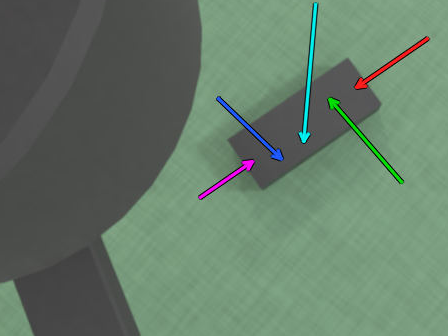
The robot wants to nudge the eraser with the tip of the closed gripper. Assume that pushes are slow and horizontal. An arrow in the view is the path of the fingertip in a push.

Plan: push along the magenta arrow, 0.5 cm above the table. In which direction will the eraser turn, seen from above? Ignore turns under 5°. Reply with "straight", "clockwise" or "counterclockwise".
straight
